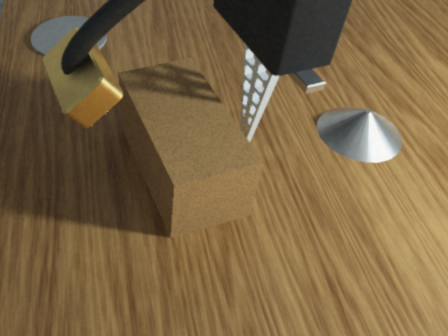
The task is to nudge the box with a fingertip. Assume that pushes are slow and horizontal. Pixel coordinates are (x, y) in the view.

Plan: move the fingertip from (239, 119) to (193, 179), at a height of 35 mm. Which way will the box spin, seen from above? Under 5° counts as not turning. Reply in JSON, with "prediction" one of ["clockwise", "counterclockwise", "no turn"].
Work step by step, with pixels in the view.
In the view, it goes mostly down.
The center of mass is at (181, 141).
The push's line passes right of the center of mass.
Pushing down, right of the center of mass, turns it clockwise.
Answer: {"prediction": "clockwise"}
